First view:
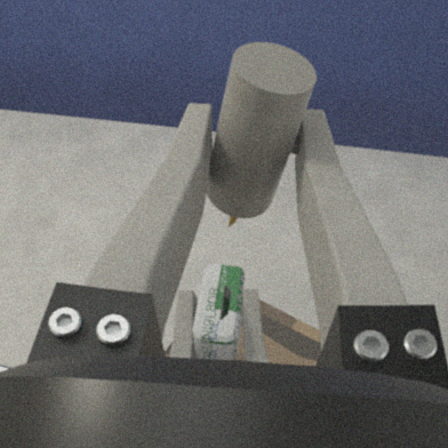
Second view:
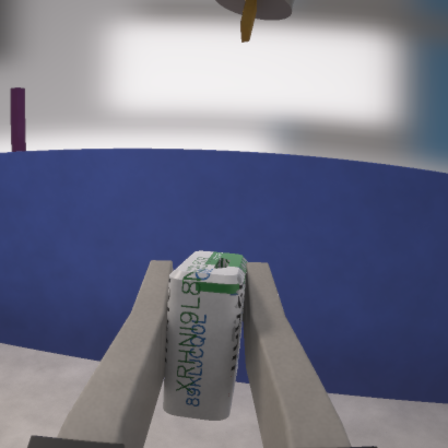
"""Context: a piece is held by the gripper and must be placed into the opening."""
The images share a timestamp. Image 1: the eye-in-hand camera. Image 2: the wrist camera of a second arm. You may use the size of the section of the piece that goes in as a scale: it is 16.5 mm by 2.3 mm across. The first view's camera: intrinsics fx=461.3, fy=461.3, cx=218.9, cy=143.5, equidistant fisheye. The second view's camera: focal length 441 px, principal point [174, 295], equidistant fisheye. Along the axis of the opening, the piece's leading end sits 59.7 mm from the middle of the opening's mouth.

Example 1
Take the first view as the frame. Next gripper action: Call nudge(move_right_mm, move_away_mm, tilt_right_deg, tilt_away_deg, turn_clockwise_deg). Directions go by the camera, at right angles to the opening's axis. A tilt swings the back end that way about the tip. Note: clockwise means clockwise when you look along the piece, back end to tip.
nudge(-2.2, 4.7, -10, 4, 2)
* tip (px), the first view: [233, 208]
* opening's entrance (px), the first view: [225, 302]
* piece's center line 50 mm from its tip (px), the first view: [273, 70]
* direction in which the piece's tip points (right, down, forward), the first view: [-0.17, 0.74, 0.65]
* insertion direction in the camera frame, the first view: [0.01, 0.80, 0.60]
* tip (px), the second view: [245, 35]
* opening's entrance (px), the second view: [222, 263]
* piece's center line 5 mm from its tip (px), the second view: [249, 17]
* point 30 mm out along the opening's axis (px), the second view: [230, 148]
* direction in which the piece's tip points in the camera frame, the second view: [-0.22, 0.92, 0.31]
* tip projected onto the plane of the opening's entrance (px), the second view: [231, 266]
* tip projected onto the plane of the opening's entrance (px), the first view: [231, 312]
